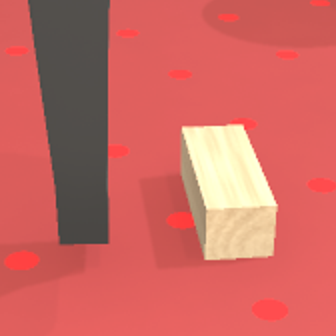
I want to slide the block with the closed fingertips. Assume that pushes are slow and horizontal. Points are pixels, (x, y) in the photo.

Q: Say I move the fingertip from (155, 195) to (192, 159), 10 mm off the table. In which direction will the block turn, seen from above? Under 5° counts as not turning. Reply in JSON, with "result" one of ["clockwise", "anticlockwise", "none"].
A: {"result": "clockwise"}
